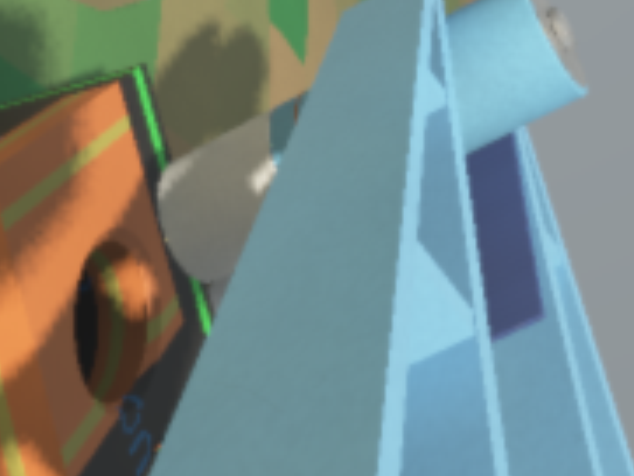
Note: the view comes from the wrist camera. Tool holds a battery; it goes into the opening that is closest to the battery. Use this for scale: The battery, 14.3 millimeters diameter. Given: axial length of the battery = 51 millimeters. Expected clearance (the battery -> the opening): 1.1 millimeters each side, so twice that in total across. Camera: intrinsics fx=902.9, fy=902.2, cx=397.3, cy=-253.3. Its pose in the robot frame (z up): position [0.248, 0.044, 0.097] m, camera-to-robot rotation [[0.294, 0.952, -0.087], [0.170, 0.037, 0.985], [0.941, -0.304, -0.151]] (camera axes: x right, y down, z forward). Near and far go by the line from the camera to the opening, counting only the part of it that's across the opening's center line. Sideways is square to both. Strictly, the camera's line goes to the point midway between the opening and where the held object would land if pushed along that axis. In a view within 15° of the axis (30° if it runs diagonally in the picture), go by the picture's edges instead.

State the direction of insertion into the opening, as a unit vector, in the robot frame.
[0.00, 0.00, -1.00]
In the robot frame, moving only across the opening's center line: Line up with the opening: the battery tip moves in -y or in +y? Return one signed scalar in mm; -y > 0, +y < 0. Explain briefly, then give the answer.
Move down in the image ≈ 8.1 mm, along [0.93, -0.37, 0.00]
Move away from the camera ≈ -1.6 mm, along [0.37, 0.93, 0.00]
y: 8.1 × -0.37 + -1.6 × 0.93 = -4.5 mm
Final answer: 4.5
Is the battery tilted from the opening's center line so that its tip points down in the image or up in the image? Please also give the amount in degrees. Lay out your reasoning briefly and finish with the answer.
Tip at (193, 219)
50 mm back along its center line: (556, 31)
If it were straight, that would be at (597, 119)
The difference has a component of 91.1 px up in the image
At about 9.57 px/mm, that's 91.1 / 9.57 = 9.5 mm
Its rear end leans asin(9.5 / 50) = 11° that way, so its tip points down in the image
Final answer: 11 degrees down
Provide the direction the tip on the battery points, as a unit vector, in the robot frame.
[0.22, 0.03, -0.98]
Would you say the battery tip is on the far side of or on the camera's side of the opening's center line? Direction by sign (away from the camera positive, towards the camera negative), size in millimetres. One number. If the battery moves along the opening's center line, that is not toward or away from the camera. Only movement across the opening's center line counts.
1.6
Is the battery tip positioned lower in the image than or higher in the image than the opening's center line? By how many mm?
8.1 mm higher
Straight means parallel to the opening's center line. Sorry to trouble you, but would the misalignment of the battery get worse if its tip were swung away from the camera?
Yes
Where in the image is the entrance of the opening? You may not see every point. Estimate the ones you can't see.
(120, 316)
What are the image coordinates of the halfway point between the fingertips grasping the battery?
(429, 51)
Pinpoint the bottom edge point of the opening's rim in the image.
(125, 400)
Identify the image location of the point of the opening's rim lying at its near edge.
(80, 329)
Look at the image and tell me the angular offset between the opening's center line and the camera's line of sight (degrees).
59
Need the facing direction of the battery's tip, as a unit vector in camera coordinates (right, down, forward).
[-0.85, 0.50, 0.16]
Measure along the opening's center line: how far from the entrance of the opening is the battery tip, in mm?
9.6 mm
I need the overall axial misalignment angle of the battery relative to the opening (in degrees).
13
